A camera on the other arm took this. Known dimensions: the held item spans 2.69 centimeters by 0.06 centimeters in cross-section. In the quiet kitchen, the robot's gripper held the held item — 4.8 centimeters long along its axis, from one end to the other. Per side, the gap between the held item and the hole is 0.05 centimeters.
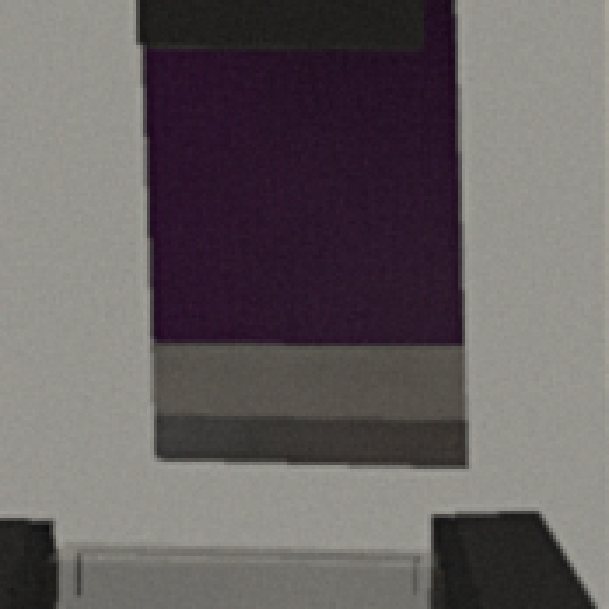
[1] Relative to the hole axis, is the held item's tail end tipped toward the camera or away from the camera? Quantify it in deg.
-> 0°
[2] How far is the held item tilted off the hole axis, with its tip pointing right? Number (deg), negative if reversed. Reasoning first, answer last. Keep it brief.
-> Tip at (308, 464)
30 mm back along its center line: (297, 105)
If it were straight, that would be at (310, 104)
The difference has a component of 13.2 px left
At about 12.11 px/mm, that's 13.2 / 12.11 = 1.1 mm
Its tail end leans asin(1.1 / 30) = 2° that way, so its tip points right
Answer: +2
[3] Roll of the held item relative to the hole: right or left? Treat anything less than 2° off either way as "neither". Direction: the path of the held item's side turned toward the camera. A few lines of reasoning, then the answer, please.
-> Across its tip, its midline runs from (162, 460) to (461, 468)
Matched to the hole, that would run from (155, 466) to (463, 462)
So it's rolled about 12° left
Answer: left
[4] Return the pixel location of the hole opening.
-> (245, 554)
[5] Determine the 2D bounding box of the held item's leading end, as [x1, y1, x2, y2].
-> [161, 459, 462, 469]
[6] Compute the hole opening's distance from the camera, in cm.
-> 14.3 cm
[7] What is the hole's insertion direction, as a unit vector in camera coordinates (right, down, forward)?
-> [0.00, 1.00, 0.05]
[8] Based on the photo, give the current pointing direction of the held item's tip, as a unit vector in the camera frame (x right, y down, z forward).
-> [0.03, 1.00, 0.05]
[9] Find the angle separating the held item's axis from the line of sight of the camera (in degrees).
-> 78°
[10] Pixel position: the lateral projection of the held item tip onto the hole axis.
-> (245, 469)
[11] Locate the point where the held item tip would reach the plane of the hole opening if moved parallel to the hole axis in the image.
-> (307, 548)
